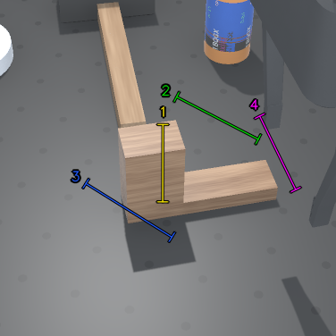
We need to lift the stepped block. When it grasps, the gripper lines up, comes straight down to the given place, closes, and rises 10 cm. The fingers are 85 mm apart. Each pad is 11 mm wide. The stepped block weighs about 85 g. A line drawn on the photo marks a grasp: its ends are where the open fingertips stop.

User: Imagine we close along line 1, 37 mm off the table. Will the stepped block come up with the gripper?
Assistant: Yes
